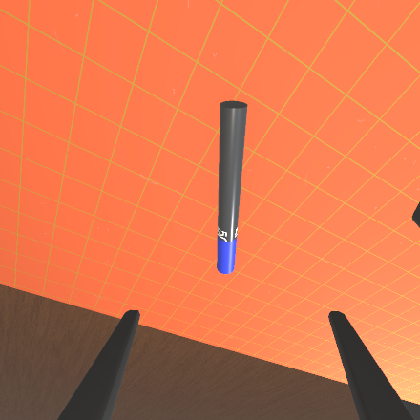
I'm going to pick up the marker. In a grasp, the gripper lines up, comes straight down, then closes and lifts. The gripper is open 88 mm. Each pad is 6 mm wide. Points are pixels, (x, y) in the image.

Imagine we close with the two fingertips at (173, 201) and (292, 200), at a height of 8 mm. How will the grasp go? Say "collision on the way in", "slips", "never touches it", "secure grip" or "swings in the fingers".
secure grip
